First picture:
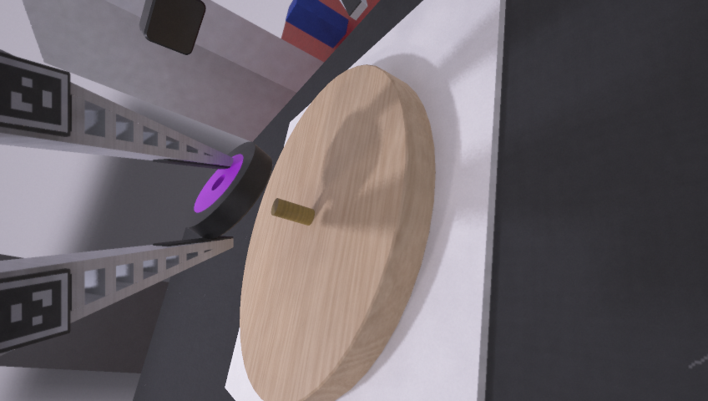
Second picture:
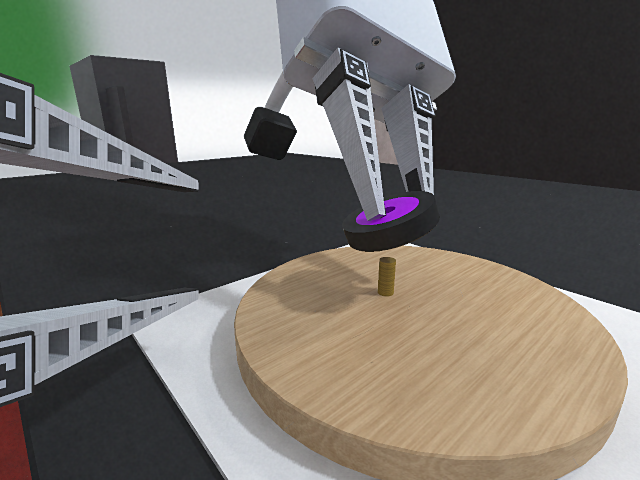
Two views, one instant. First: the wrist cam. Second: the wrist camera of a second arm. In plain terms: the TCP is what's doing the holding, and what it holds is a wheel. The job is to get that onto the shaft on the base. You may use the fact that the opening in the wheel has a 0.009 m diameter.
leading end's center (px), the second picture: (392, 229)
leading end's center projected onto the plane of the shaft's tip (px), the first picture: (273, 206)
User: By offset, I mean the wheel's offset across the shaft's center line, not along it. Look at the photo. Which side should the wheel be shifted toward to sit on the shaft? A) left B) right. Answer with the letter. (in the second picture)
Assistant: A
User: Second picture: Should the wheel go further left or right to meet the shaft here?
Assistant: left
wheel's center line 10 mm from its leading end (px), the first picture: (219, 183)
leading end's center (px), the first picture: (237, 196)
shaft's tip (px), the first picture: (274, 206)
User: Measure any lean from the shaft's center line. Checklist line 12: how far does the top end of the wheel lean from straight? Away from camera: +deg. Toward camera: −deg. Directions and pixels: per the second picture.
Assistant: -6°
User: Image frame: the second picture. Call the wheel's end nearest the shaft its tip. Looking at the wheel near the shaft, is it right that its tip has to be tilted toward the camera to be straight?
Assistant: Yes
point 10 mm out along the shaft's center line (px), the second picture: (388, 241)
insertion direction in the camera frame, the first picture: [0.83, 0.29, 0.48]
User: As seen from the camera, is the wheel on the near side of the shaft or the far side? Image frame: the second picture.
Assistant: near
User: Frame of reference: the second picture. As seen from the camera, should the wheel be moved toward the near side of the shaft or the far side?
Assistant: far
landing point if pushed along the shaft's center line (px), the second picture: (390, 261)
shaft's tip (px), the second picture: (387, 259)
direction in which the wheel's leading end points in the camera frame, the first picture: [0.62, 0.56, 0.55]
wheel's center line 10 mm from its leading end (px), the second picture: (386, 211)
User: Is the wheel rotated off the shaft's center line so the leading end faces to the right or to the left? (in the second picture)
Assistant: right
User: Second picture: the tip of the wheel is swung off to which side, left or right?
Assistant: right
